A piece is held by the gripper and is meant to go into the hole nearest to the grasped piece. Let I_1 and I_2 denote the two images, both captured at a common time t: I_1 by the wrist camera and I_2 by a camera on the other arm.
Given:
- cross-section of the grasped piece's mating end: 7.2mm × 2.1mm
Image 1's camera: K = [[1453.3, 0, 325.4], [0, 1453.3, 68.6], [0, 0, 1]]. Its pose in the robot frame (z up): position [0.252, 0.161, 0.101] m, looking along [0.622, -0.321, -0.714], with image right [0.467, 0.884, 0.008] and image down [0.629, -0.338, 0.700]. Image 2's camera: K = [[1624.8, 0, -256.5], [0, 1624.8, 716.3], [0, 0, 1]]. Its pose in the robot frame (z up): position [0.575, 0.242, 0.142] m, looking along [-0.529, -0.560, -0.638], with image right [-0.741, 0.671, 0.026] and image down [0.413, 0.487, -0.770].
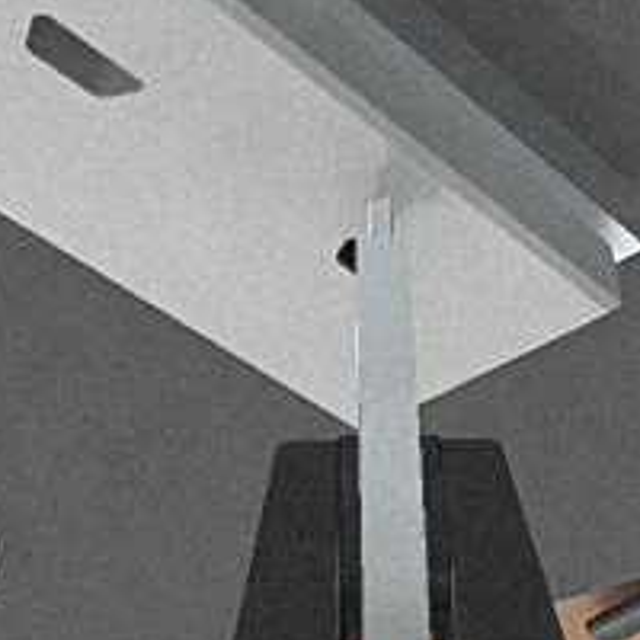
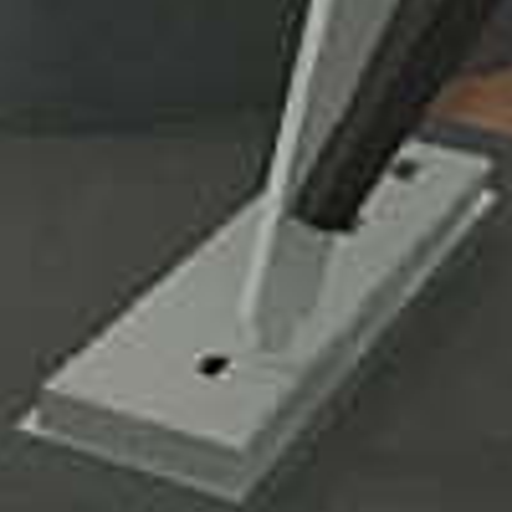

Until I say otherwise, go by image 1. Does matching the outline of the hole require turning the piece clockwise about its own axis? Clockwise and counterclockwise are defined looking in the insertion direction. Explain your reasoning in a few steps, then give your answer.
Across its tip, its midline runs from x=368, y=222 to x=391, y=222
Matched to the hole, that would run from x=371, y=227 to x=389, y=217
So it's rolled about 41° clockwise
Answer: No
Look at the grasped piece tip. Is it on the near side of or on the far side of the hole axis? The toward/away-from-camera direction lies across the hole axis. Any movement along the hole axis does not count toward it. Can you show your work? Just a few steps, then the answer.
Image 1: tip at x=379, y=222, hole at x=370, y=266
Image 2: tip at x=265, y=350, hole at x=213, y=364
Let g be the gap along the axis, d the offset away from image 1's camera, and s the offset to the right in image 1
s ≈ 1.1 mm
In image 1 it looks -3.8 mm out along the axis: 0.79 g + 0.61 d = -3.8
In image 2 it looks 3.7 mm out along the axis: 0.9 g - 0.25 d - 0.35 s = 3.7
Solving: g = 2.1 mm, d = -8.9 mm
Answer: Near side
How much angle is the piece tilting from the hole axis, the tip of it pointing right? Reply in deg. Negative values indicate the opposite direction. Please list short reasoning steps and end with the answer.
Tip at x=379, y=222
30 mm back along its center line: x=390, y=535
If it were straight, that would be at x=394, y=537
The difference has a component of 3.2 px left
At about 13.54 px/mm, that's 3.2 / 13.54 = 0.2 mm
Its back end leans asin(0.2 / 30) = 0° that way
Answer: 0
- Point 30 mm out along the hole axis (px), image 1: x=381, y=568
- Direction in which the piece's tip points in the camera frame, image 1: [0.00, -0.69, 0.72]
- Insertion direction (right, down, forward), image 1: [-0.01, -0.70, 0.71]
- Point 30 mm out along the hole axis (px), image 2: x=253, y=188
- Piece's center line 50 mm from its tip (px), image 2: x=345, y=38
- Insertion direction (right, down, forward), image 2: [-0.03, 0.77, 0.64]
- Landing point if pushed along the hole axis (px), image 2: x=262, y=361
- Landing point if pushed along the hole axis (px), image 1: x=379, y=205
